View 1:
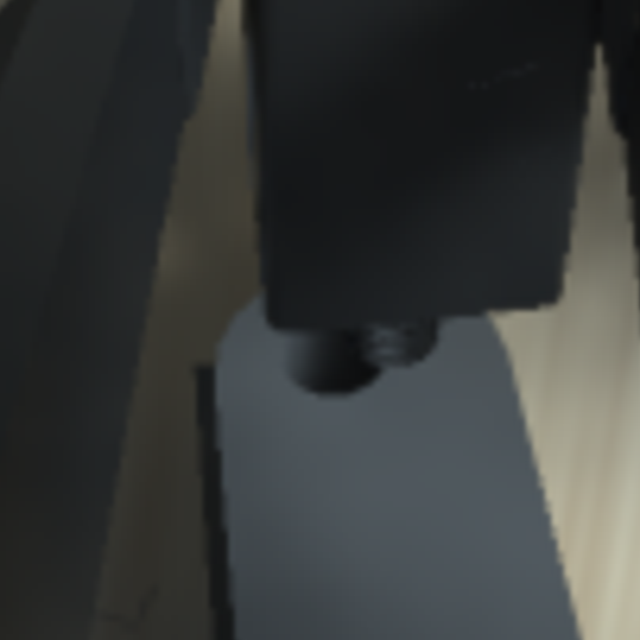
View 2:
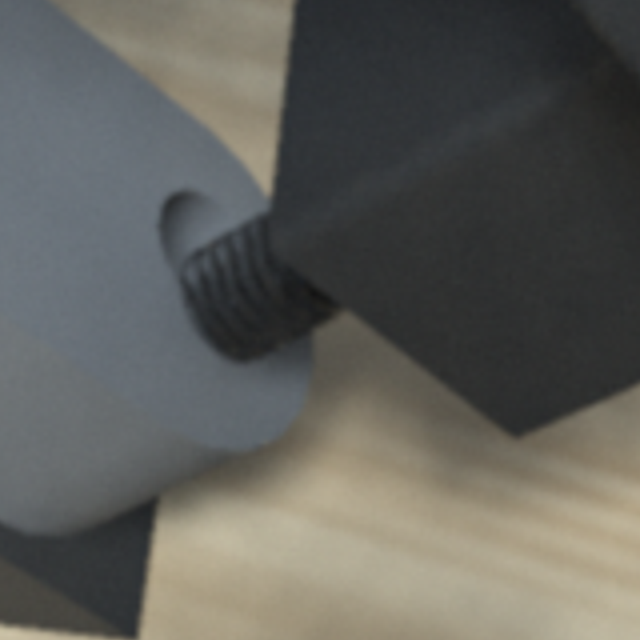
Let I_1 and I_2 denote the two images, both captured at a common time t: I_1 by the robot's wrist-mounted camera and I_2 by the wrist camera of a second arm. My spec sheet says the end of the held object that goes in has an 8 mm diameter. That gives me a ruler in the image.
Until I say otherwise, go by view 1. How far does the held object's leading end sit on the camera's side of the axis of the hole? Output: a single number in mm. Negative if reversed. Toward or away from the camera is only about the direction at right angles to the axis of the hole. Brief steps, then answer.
View 1: tip at (392, 334), hole at (333, 354)
View 2: tip at (222, 307), hole at (208, 253)
Let g be the gap along the axis, d the offset away from view 1's camera, and s the offset to the right in view 1
s ≈ 4.9 mm
In view 1 it looks 1.6 mm out along the axis: 0.61 g + 0.79 d - 0.03 s = 1.6
In view 2 it looks 3.3 mm across the axis (down is positive): 0.87 d + 0.48 s = 3.3
Solving: g = 1.5 mm, d = 1.1 mm
So: -1.1

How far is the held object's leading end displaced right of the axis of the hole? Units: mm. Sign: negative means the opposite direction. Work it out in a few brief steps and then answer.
Tip at (392, 334), hole at (333, 354)
Gap along the axis ≈ 1.6 mm
Pushed straight in, it lands at (392, 346)
Its miss has a component of 58.6 px right
Scale that way ≈ 11.87 px/mm
Offset = 58.6 / 11.87 = 4.9 mm
So: +4.9
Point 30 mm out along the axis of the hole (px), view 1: (331, 93)
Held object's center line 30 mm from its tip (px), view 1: (402, 68)
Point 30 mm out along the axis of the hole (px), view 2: (598, 32)
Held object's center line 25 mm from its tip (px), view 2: (551, 128)
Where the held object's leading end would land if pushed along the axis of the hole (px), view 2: (204, 317)
